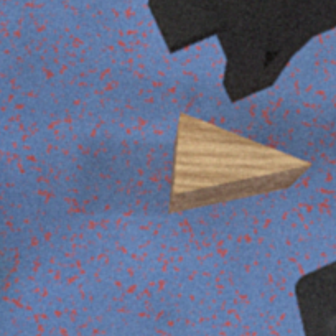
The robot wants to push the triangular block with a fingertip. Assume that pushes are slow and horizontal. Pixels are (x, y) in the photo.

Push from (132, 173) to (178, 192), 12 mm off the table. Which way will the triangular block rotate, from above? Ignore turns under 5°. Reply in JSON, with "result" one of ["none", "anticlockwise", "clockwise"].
{"result": "anticlockwise"}
